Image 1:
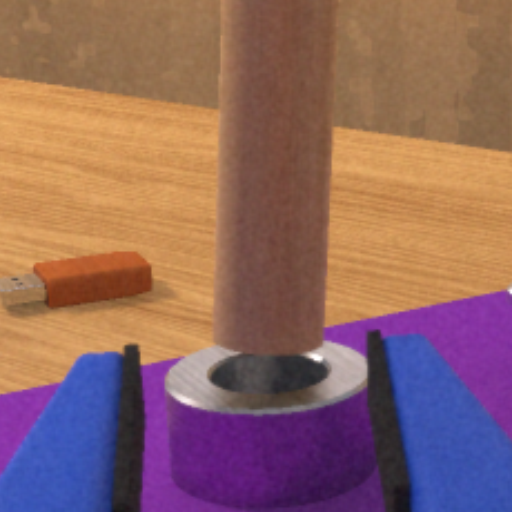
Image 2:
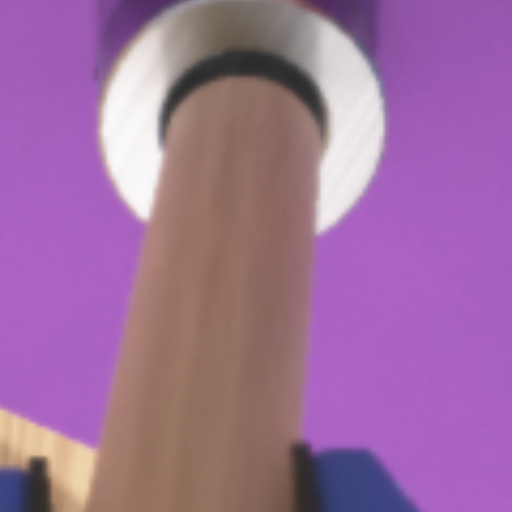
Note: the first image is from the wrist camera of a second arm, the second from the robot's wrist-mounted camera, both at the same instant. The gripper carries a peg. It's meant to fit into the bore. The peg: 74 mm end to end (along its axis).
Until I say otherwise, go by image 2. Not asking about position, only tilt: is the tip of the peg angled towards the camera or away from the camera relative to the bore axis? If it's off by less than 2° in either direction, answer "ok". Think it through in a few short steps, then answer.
If it were straight, the peg would be seen about 25° from end-on
It's seen about 24° from end-on
Its back end leans 25 - 24 = 1° towards the camera, so its tip points away from the camera
Answer: ok
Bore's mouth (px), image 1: (269, 371)
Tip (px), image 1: (267, 340)
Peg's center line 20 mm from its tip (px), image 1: (275, 143)
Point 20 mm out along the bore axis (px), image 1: (259, 178)
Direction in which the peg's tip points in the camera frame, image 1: [-0.05, 0.97, 0.23]
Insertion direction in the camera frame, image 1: [0.03, 0.95, 0.31]
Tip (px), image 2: (243, 150)
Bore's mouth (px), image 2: (244, 129)
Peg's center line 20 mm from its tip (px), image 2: (225, 275)
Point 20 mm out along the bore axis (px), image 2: (261, 256)
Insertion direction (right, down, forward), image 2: [-0.09, -0.51, 0.86]
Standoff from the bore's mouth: 3.2 mm
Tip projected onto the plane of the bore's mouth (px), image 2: (241, 131)
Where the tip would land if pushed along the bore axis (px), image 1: (269, 370)
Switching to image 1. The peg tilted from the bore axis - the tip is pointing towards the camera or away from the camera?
Towards
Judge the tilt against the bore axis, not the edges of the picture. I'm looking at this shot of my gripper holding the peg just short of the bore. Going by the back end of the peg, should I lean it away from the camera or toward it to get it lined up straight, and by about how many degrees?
Toward the camera, 4°
